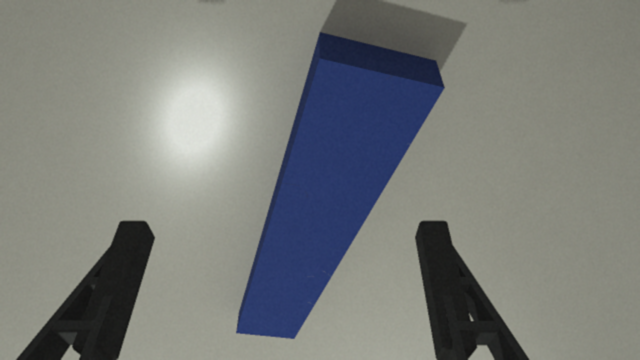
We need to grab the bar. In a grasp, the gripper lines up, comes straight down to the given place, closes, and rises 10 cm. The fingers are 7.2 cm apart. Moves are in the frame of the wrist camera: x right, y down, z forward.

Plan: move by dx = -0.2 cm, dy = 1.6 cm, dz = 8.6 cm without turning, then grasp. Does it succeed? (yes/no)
yes
